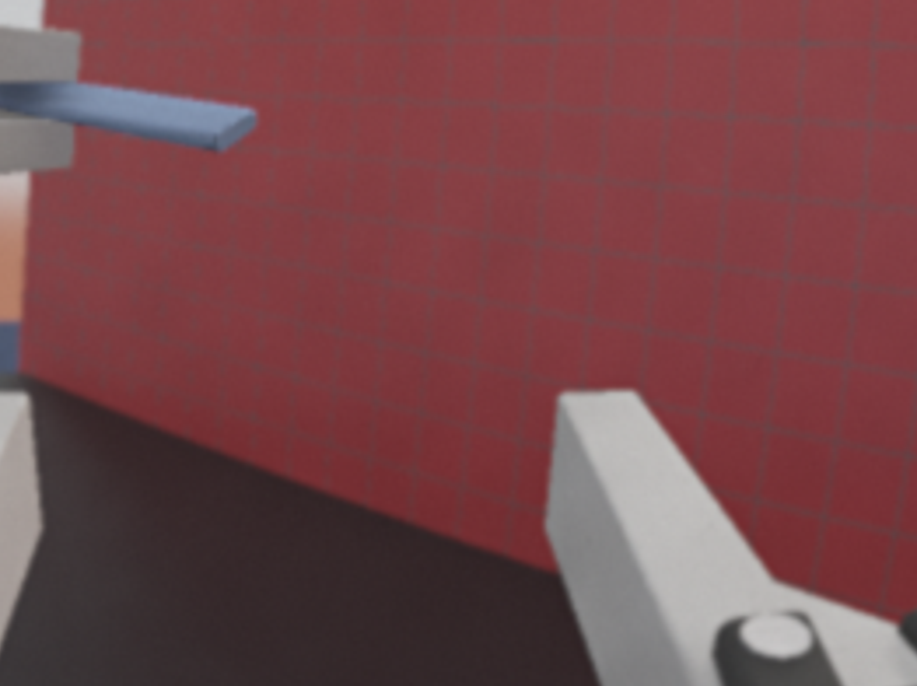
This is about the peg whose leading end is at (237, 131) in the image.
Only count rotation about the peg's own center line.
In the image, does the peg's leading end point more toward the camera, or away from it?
toward
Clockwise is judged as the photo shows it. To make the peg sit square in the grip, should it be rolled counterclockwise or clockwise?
clockwise
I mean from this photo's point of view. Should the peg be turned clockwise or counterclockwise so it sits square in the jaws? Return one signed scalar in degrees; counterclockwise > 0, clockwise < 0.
-28
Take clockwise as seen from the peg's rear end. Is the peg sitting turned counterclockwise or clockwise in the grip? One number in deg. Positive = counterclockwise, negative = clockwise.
-28
